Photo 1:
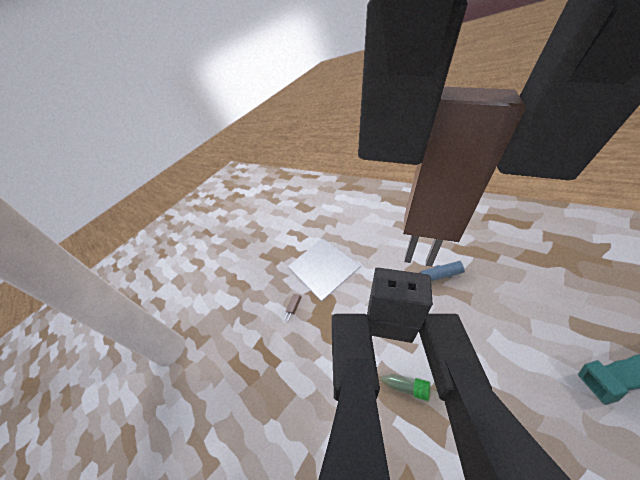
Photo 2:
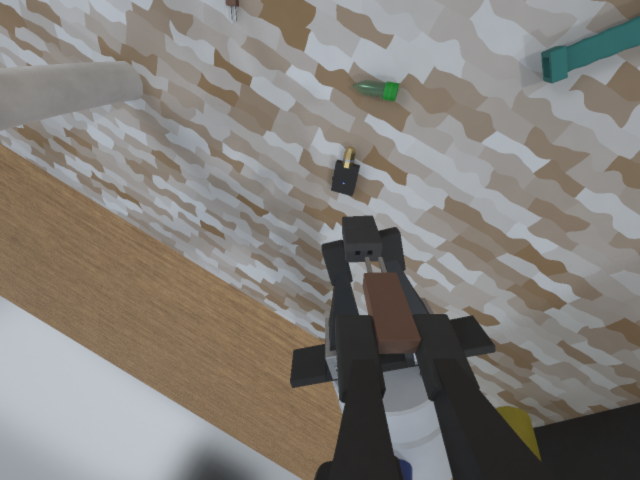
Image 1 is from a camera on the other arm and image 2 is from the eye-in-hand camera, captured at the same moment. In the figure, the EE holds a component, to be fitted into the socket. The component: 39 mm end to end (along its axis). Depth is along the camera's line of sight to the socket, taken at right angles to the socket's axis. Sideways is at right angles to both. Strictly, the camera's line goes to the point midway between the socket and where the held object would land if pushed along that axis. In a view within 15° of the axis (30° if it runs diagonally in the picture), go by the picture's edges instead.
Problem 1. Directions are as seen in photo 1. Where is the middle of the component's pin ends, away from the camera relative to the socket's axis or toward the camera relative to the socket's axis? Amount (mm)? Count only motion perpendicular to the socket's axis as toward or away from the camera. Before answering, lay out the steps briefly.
Photo 1: tip at [417, 262], socket at [402, 284]
Photo 2: tip at [373, 258], socket at [364, 253]
Let g be the gap along the axis, d the offset away from photo 1's camera, and s the offset to the right in photo 1
s ≈ 1.8 mm
In photo 1 it looks 6.5 mm out along the axis: 0.59 g + 0.81 d - 0.02 s = 6.5
In photo 2 it looks 2.8 mm out along the axis: 0.61 g - 0.7 d + 0.37 s = 2.8
Solving: g = 6.9 mm, d = 3.0 mm
Answer: Away, 3.0 mm
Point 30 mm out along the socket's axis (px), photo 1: [432, 191]
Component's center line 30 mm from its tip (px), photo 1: [458, 150]
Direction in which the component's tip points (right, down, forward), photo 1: [0.04, 0.68, 0.73]
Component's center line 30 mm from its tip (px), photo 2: [390, 321]
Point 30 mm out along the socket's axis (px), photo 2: [377, 308]
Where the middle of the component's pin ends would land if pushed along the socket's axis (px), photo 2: [370, 248]
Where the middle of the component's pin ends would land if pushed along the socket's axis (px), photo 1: [412, 278]
